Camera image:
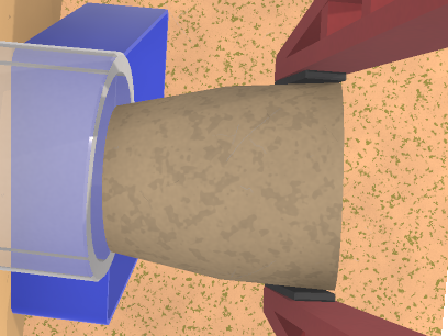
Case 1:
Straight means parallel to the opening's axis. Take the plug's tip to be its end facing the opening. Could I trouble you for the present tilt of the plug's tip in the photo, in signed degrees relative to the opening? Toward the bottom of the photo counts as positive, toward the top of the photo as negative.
+4°
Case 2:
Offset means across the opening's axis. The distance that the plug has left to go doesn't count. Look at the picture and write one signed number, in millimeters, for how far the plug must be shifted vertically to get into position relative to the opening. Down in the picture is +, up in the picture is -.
-2 mm
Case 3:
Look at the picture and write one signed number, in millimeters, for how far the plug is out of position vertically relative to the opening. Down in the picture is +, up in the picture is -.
+2 mm
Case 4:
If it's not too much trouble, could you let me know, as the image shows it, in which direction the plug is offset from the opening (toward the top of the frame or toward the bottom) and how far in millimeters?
Toward the bottom of the frame, 2 mm
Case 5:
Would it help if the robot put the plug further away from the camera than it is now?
Yes
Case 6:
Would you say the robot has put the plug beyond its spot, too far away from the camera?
No
